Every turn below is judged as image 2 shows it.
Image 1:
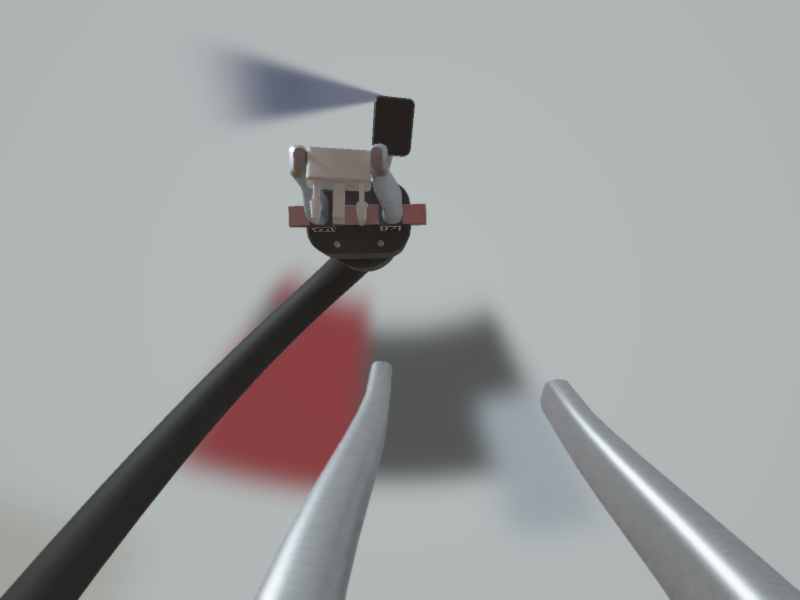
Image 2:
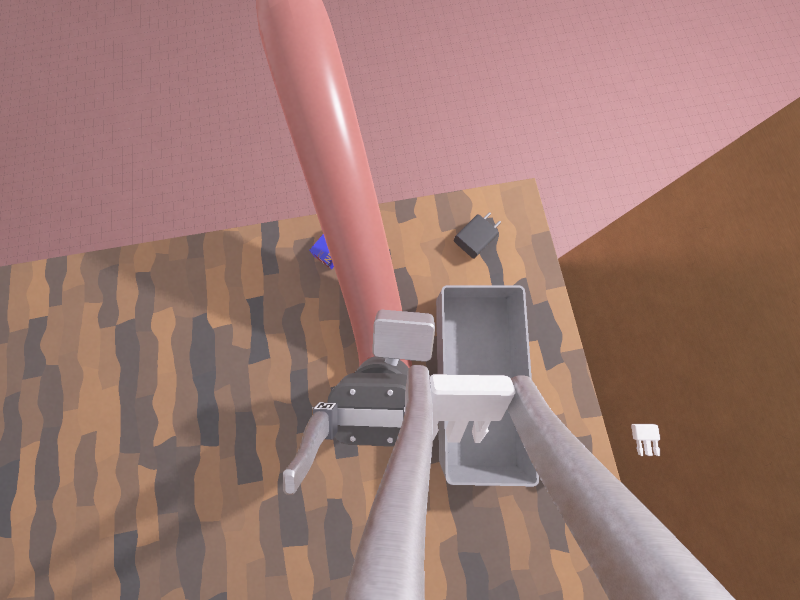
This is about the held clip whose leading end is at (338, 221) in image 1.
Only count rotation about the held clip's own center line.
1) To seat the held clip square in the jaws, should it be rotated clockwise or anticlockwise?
Clockwise
